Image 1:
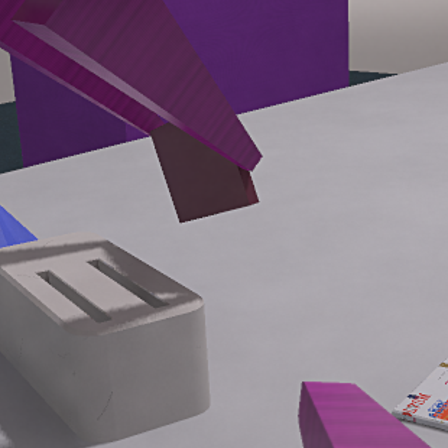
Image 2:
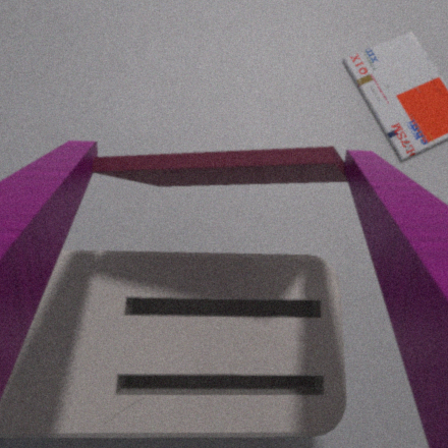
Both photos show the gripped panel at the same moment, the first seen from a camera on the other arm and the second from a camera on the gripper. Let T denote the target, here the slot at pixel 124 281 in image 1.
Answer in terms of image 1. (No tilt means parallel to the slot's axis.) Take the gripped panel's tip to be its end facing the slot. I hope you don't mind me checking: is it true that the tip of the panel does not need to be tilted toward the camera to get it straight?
Yes
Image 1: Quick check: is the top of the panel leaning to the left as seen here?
Yes.
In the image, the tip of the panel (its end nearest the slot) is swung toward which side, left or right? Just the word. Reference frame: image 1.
right
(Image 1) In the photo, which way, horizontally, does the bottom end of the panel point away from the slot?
Right
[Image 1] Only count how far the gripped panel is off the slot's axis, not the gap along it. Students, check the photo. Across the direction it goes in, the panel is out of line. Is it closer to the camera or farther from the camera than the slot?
Farther
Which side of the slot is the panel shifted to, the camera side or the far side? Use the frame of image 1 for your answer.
The far side, 10 mm.
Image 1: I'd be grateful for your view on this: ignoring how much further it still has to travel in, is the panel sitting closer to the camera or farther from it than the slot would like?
farther
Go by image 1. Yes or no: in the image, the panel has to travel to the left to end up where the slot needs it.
Yes
